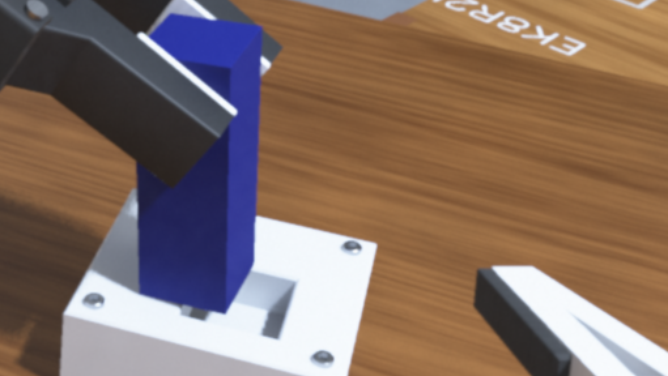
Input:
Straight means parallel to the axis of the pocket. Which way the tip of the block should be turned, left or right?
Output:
It should be turned to the left.
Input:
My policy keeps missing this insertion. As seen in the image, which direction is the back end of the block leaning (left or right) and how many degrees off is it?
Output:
Left, 6 degrees
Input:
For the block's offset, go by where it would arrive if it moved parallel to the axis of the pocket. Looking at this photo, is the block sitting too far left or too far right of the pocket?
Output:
It's sitting too far left.
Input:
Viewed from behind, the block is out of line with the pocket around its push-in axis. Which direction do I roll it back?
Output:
Counterclockwise
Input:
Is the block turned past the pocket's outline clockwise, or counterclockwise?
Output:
clockwise
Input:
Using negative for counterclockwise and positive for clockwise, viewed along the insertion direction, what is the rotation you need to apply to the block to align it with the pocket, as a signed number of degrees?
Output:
-6°
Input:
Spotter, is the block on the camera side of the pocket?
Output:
No
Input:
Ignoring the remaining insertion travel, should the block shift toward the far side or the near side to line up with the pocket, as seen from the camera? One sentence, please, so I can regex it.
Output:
It should shift toward the near side.
